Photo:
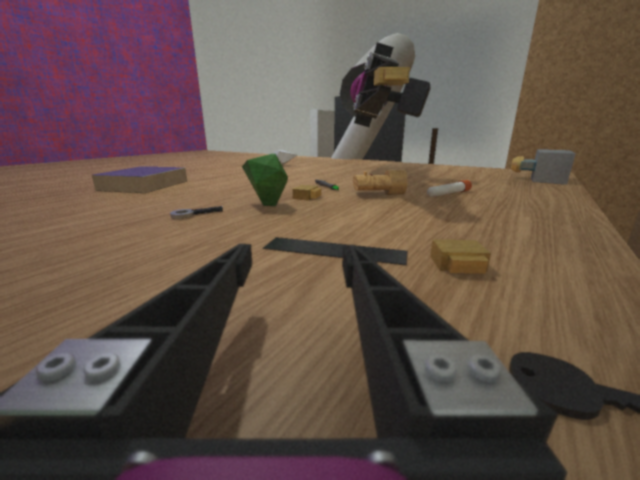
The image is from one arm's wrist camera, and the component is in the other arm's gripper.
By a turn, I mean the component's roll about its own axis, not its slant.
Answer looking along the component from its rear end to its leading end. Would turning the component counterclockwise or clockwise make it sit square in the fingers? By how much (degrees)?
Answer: Counterclockwise, 14.9°
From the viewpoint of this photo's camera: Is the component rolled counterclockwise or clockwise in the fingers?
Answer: Counterclockwise
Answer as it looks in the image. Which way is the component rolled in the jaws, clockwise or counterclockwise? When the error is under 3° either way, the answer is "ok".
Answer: Counterclockwise
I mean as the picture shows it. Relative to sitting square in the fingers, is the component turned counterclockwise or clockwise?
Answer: Counterclockwise
